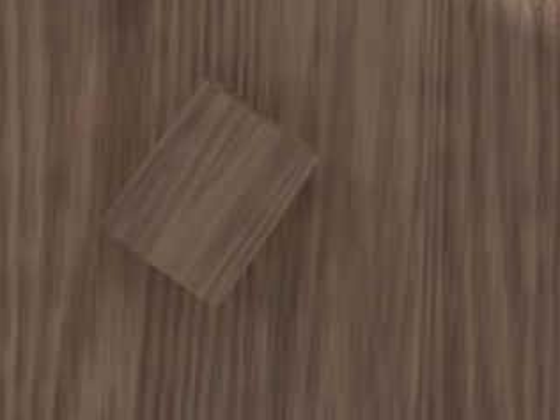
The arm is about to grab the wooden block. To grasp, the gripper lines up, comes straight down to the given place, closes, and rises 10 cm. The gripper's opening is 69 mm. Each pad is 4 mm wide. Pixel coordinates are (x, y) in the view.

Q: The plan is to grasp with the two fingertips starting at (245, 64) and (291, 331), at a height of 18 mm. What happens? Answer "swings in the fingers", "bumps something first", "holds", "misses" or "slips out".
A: slips out
